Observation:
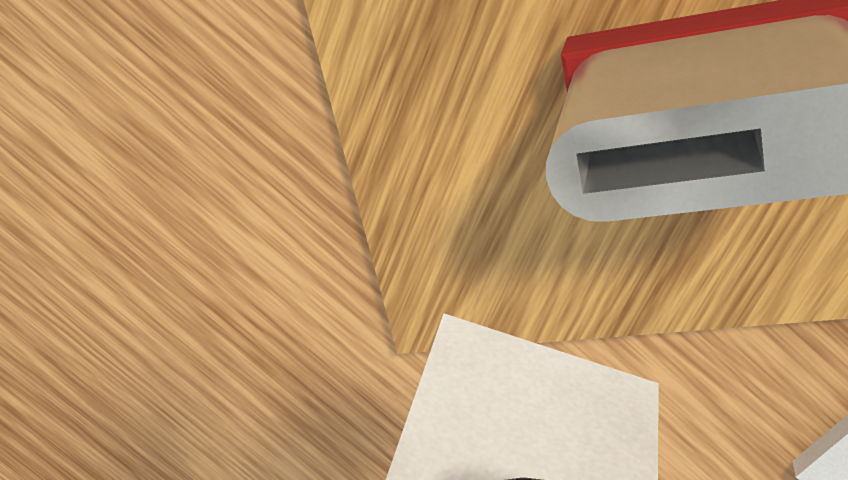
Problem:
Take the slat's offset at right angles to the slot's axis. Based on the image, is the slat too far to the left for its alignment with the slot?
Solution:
Yes

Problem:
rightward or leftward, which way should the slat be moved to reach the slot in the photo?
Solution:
rightward

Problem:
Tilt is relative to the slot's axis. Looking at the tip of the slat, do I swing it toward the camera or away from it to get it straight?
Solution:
Away

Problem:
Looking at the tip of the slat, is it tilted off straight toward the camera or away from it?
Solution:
Toward

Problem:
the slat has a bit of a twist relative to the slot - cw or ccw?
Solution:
cw

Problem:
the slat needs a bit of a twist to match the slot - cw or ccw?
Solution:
ccw

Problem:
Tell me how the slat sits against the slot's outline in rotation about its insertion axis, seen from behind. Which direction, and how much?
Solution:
Clockwise, 27.4 degrees

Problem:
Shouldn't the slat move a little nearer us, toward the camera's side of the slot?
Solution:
Yes

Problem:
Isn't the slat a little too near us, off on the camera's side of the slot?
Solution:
No
